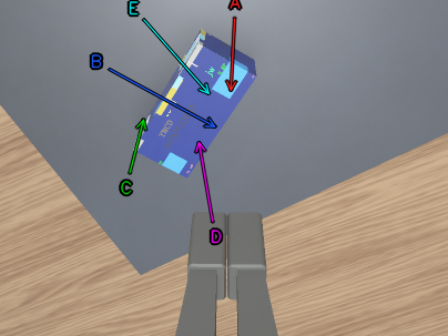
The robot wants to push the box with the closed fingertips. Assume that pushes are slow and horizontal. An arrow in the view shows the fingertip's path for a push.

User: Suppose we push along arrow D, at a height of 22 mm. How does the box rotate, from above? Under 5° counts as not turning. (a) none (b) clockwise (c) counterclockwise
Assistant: b
